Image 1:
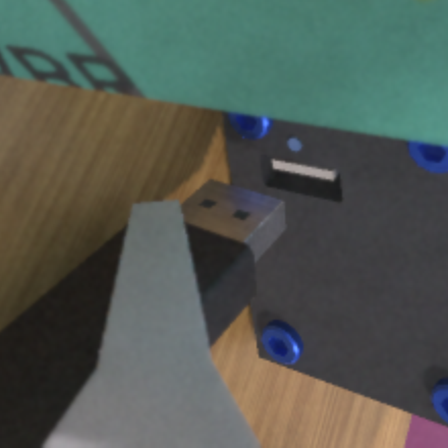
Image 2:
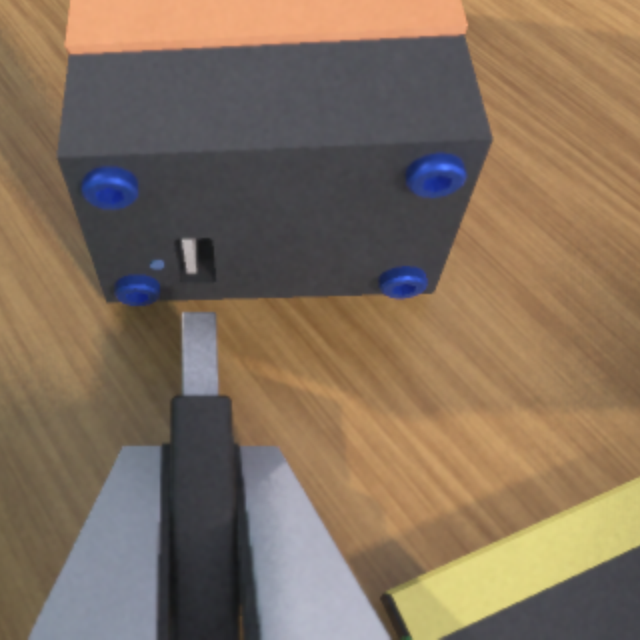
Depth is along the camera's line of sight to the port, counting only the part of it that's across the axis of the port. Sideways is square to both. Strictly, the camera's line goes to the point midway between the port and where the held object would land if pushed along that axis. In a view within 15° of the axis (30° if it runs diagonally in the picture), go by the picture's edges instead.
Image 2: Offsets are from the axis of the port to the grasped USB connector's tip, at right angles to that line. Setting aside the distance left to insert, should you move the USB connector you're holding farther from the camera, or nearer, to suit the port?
Nearer

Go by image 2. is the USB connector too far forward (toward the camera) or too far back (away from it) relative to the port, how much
too far back, 3.7 mm

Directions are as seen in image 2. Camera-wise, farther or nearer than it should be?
Farther

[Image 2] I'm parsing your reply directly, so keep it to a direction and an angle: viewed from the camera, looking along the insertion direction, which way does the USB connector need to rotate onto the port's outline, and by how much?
counterclockwise 5°

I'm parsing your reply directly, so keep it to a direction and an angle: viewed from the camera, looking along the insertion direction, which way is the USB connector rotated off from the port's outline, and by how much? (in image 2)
clockwise 5°

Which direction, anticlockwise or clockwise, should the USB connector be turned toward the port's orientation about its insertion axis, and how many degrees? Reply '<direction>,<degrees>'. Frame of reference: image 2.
anticlockwise,5
